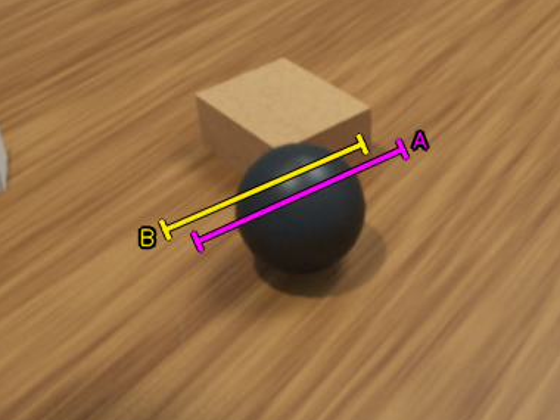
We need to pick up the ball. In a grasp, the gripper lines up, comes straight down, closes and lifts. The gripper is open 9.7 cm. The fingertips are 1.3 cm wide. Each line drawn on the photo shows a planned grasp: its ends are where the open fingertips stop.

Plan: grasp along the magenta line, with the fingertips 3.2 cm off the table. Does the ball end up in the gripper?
Yes.
